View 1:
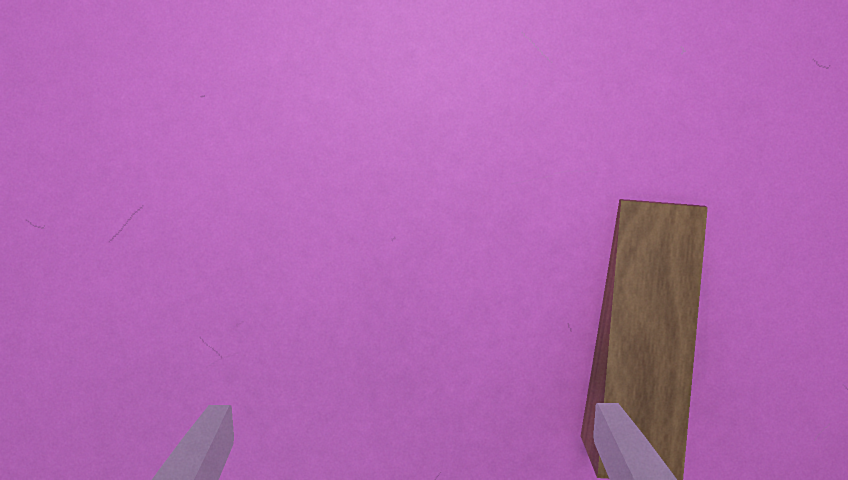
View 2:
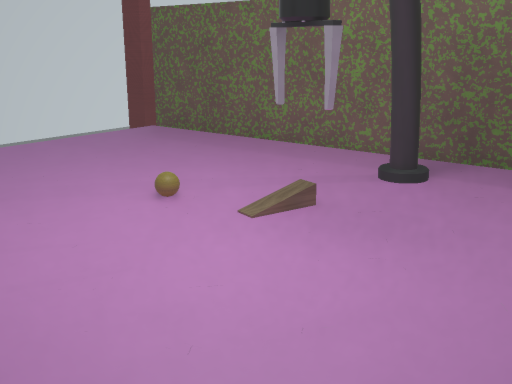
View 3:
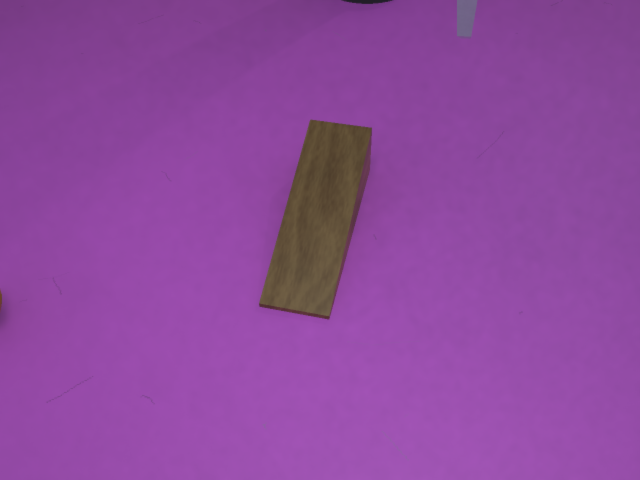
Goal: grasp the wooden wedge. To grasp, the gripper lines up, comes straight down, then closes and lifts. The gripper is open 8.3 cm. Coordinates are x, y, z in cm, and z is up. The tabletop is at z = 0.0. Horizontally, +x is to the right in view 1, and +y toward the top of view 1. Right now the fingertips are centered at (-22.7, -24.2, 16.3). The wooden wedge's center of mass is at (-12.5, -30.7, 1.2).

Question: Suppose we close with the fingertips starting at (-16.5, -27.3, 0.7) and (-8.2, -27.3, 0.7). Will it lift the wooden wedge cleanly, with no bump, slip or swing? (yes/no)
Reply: yes
